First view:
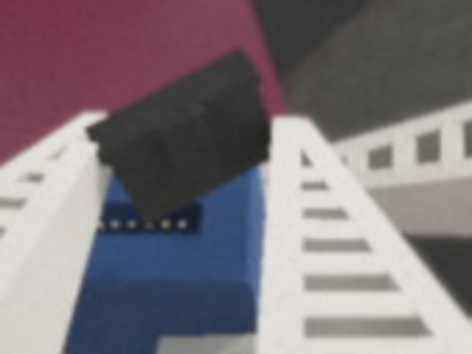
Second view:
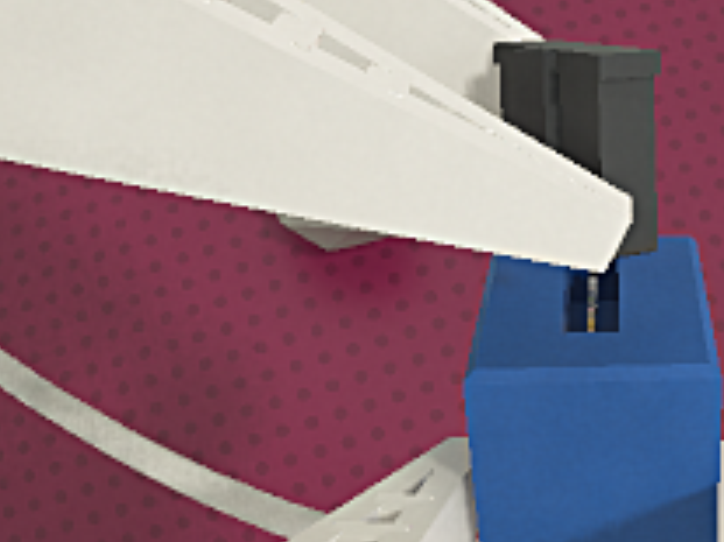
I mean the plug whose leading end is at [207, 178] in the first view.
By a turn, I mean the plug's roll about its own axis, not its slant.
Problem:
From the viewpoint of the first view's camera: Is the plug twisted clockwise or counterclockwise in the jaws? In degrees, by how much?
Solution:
28 degrees counterclockwise
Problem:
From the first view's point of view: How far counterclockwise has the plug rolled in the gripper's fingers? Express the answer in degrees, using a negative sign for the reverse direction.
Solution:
28
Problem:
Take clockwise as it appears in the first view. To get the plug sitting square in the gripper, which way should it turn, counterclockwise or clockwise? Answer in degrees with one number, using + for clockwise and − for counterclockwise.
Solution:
28
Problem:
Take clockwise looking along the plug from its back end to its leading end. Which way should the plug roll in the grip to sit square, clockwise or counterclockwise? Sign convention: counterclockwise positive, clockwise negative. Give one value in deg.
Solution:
-28
